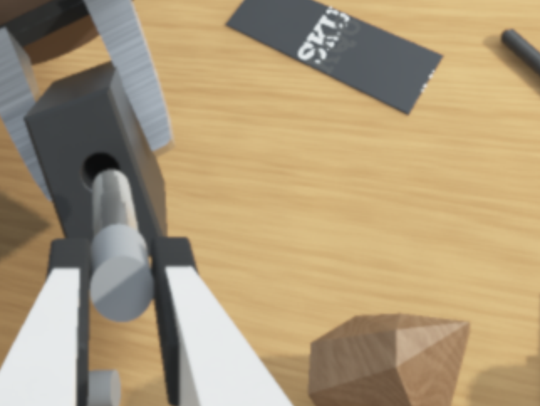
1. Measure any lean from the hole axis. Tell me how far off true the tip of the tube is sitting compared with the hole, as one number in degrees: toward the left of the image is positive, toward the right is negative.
5°

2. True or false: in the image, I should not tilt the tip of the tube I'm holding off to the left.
True

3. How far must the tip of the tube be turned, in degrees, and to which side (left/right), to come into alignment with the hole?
5 degrees, right

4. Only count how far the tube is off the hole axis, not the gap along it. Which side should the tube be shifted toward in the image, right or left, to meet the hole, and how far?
Left, 3.2 mm

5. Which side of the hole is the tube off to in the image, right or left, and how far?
Right, 3.2 mm

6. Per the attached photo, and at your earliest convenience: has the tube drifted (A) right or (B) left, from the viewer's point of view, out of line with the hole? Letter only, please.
A
